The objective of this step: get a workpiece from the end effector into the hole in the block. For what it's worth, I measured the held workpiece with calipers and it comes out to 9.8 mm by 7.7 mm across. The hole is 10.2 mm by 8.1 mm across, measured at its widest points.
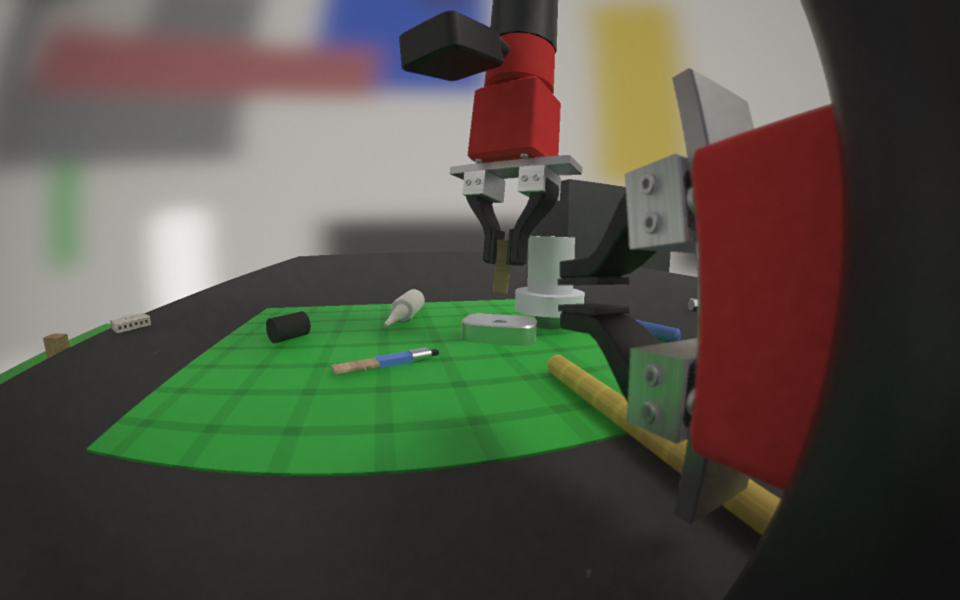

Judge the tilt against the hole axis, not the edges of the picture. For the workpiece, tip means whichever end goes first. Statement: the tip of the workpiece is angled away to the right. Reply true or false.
false
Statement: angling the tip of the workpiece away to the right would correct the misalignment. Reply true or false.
true
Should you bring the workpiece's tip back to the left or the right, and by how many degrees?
The right, 5°
